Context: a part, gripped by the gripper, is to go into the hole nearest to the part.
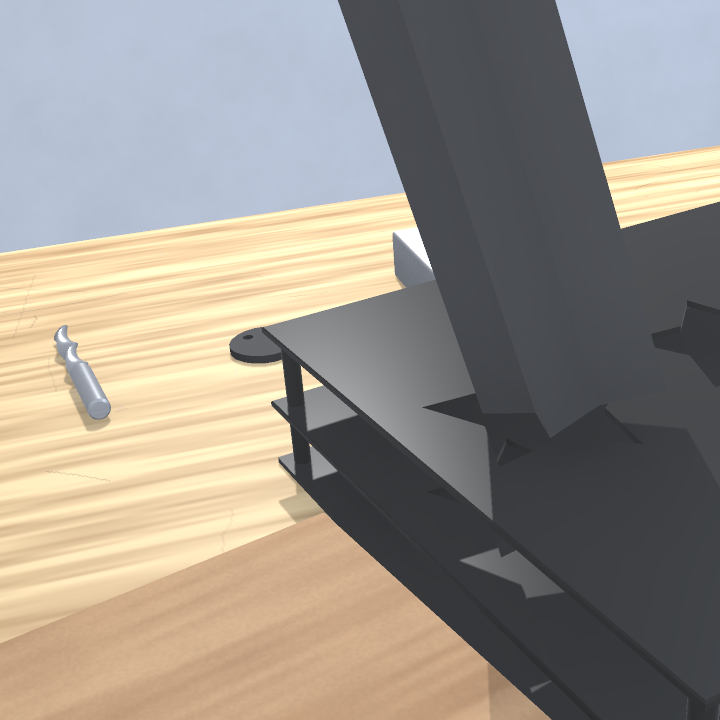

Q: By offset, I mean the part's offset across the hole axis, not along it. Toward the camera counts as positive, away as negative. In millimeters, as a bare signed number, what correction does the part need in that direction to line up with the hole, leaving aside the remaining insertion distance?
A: -6.8

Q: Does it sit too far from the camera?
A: No.

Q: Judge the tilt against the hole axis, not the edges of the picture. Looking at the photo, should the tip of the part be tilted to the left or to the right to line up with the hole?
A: To the left.

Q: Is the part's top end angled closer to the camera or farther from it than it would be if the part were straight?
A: It's angled farther from the camera.

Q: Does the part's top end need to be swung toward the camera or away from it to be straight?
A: The top end needs to be swung toward the camera.

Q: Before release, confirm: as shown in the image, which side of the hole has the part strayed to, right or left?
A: Right

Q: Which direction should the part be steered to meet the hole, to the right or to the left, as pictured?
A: It should be steered to the left.

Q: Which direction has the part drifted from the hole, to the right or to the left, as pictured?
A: It has drifted to the right.
